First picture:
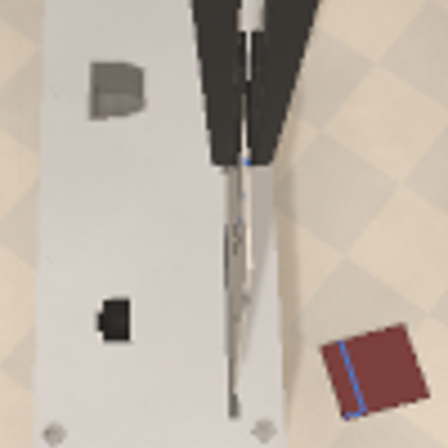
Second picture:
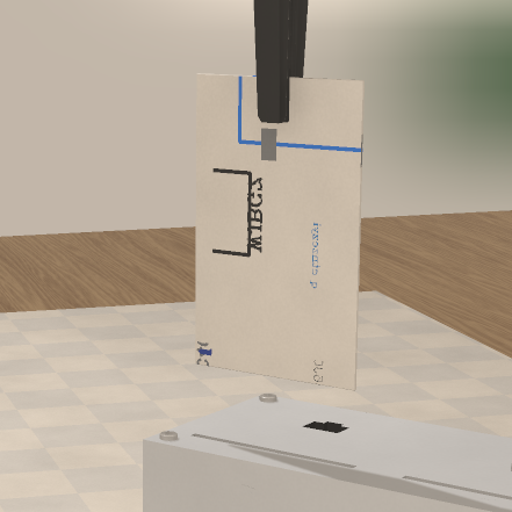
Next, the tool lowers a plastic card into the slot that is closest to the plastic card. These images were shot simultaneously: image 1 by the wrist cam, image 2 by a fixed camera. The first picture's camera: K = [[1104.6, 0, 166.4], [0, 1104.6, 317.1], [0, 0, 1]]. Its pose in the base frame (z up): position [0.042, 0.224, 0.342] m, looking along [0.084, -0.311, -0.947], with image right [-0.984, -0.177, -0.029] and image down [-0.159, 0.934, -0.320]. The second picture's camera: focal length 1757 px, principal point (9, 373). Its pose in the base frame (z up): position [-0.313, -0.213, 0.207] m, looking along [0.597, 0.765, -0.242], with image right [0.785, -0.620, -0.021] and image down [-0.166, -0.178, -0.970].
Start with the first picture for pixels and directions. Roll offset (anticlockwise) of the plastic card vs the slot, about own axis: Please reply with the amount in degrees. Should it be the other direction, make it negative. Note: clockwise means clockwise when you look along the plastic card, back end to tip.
0
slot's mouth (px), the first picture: (230, 317)
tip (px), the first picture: (231, 290)
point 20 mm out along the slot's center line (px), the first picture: (232, 292)
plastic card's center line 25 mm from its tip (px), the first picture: (234, 252)
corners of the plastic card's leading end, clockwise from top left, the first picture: (226, 197), (229, 197), (236, 388), (232, 388)
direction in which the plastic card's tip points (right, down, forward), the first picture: [0.03, 0.32, 0.95]
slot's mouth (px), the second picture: (271, 450)
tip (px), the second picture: (273, 376)
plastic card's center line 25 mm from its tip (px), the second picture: (274, 292)
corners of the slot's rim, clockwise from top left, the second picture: (190, 435), (195, 433), (357, 466), (352, 468)
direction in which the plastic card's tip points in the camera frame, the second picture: [0.02, 0.97, 0.24]
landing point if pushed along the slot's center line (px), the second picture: (271, 449)
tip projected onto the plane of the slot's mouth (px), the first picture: (229, 318)
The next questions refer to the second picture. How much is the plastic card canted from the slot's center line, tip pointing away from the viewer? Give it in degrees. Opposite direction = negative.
0
